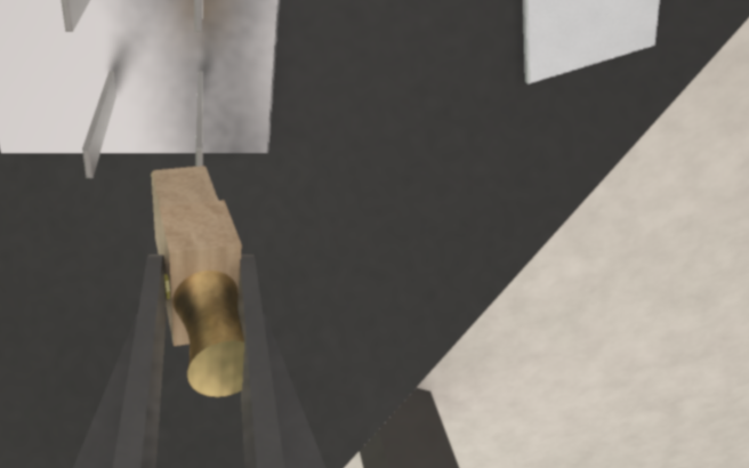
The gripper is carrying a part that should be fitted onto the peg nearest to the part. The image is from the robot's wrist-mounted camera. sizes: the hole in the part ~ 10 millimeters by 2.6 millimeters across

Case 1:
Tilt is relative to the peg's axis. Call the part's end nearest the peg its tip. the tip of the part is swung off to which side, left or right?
left
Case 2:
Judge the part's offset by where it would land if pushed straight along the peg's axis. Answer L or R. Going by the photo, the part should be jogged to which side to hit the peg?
R
